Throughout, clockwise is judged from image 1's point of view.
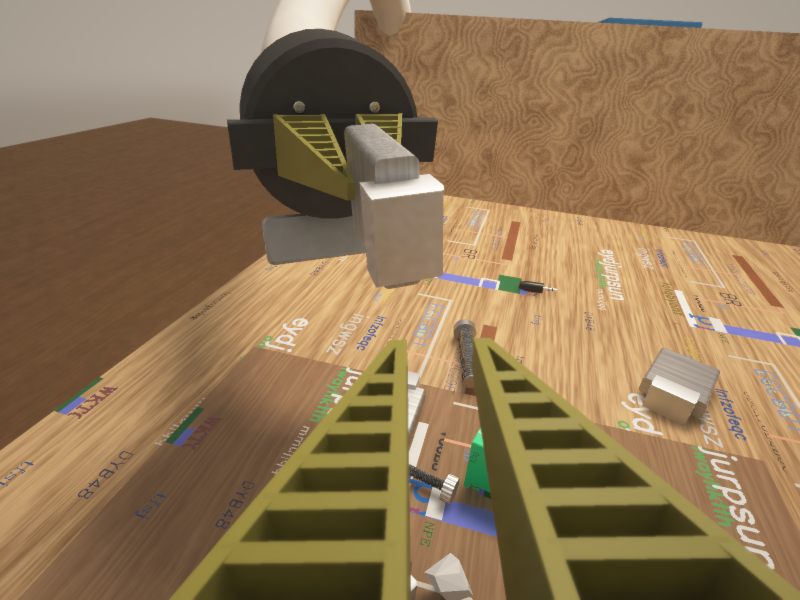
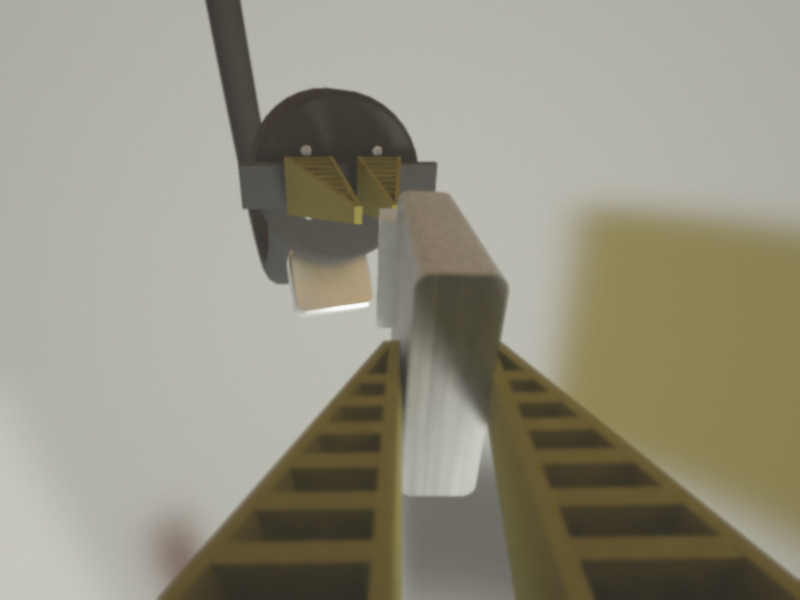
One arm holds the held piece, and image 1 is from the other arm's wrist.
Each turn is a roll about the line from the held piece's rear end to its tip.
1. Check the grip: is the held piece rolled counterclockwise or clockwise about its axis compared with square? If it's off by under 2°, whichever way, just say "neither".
counterclockwise

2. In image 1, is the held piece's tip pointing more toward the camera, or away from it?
toward

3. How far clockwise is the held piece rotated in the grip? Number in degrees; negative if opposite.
-5

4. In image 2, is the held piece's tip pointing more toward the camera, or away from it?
away
